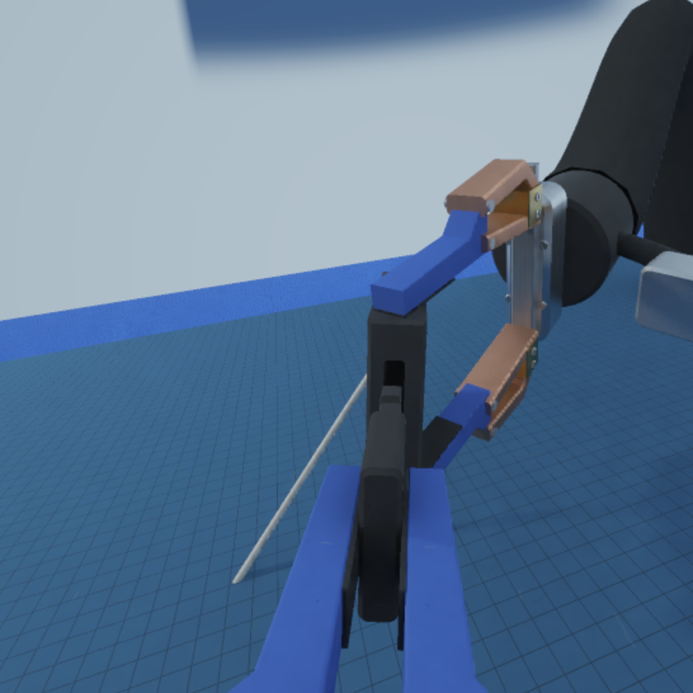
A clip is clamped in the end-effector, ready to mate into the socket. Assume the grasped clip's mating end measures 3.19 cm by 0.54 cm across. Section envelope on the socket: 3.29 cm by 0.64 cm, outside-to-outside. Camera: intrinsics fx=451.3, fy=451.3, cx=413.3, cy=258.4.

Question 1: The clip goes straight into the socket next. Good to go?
Yes. It's lined up and straight, so guide it straight in.
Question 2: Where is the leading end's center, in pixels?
(391, 432)
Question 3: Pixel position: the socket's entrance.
(393, 409)
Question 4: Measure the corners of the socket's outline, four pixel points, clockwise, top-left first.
(384, 360), (405, 360), (401, 457), (381, 456)
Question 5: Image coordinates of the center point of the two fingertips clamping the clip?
(385, 490)
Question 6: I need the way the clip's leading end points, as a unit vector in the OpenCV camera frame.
[0.01, -0.20, 0.98]
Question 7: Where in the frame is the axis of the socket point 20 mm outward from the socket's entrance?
(389, 449)
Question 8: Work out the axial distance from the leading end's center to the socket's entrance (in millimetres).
12.2 mm
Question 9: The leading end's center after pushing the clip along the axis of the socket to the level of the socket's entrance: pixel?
(393, 409)
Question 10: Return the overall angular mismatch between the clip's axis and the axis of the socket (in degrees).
0°
